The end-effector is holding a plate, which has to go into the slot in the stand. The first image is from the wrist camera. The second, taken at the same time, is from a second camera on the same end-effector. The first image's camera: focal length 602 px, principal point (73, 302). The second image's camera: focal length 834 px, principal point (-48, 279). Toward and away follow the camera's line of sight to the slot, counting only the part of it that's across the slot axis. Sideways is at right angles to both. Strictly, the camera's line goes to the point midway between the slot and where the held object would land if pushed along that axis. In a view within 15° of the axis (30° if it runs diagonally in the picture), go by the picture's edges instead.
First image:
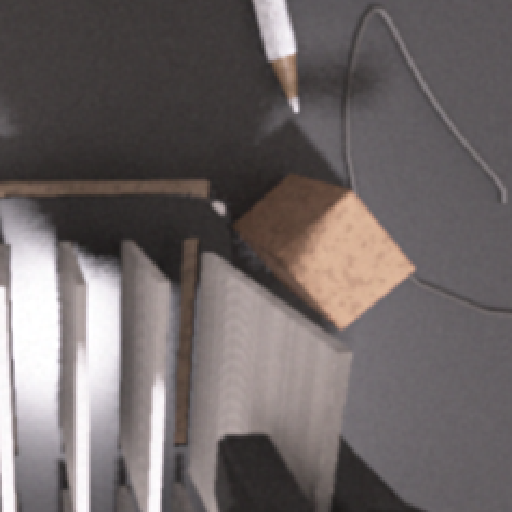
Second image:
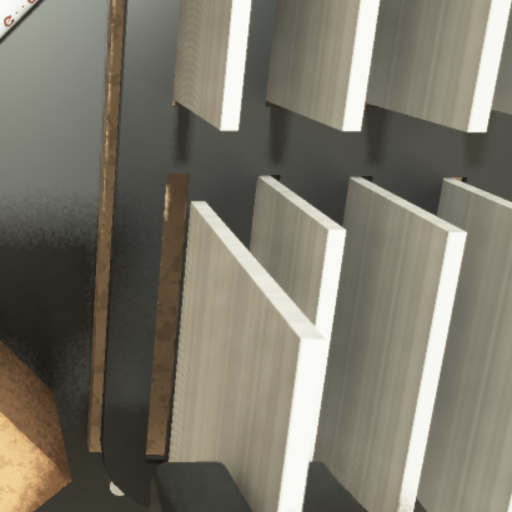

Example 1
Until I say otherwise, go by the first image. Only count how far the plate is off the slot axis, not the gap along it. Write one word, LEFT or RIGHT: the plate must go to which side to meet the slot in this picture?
RIGHT
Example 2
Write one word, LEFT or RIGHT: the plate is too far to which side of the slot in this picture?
LEFT
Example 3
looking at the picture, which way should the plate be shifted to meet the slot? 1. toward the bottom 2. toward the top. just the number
1
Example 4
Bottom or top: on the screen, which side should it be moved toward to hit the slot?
bottom
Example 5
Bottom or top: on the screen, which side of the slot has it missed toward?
top
